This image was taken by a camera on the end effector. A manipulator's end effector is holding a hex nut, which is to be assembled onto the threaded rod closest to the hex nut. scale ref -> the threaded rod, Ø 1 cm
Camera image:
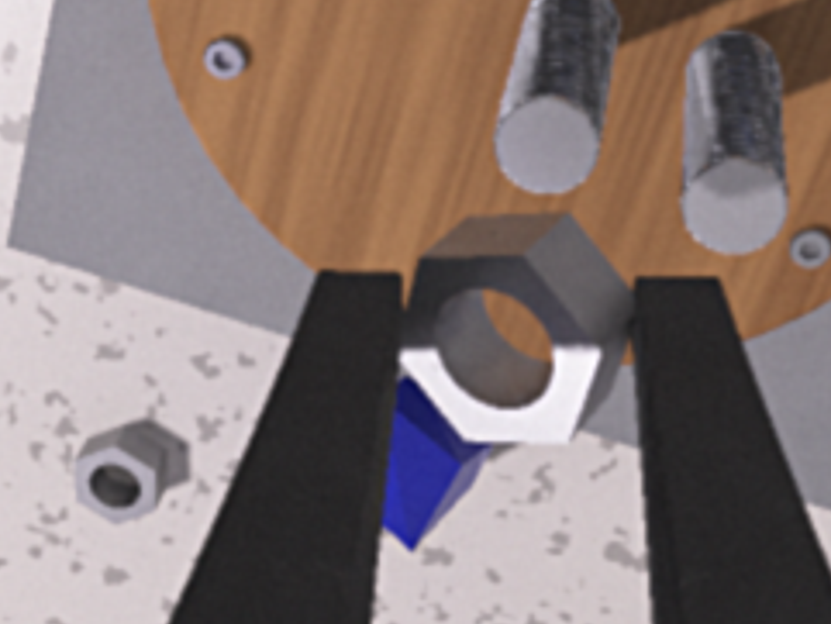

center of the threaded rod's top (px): (546, 147)
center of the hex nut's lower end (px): (540, 303)
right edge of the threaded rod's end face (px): (597, 157)
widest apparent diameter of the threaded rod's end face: 105 px
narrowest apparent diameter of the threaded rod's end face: 96 px
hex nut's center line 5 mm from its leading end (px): (513, 330)
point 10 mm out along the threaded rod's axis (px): (536, 192)
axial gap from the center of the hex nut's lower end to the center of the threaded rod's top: 23 mm
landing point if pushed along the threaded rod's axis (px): (562, 184)

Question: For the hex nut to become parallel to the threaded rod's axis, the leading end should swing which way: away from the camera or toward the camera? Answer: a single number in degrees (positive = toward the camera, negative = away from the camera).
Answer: -4

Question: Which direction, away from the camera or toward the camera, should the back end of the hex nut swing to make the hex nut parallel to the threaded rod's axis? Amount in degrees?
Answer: 4 deg toward

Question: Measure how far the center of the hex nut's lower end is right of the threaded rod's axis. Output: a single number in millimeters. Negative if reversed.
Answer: 2

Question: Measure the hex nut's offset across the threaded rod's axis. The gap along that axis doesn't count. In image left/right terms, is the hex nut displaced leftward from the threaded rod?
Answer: No

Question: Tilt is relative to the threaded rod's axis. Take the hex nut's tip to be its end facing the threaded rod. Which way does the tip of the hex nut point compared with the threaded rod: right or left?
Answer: Right

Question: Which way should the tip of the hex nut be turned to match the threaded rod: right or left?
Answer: Left

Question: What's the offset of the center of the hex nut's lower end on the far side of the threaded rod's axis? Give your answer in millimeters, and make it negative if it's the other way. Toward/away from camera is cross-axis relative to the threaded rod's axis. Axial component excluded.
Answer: 3

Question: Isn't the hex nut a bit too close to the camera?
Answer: No
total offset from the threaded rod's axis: 4 mm
